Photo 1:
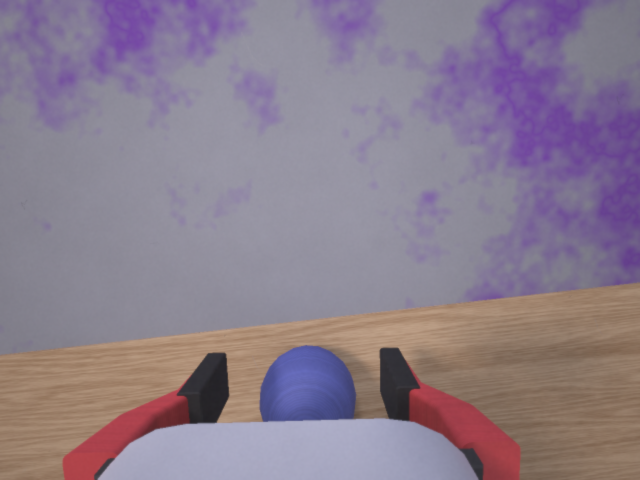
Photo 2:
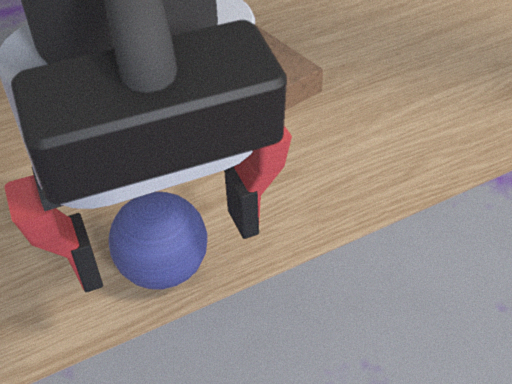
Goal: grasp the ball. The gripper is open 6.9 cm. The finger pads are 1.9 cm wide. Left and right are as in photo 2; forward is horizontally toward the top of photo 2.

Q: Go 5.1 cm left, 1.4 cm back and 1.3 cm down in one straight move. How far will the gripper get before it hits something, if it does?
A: About 2.7 cm
